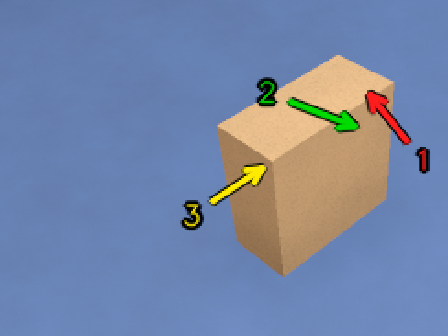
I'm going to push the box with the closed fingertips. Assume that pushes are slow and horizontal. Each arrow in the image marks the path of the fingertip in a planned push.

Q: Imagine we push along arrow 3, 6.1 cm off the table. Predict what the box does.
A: It slides along with almost no turn.
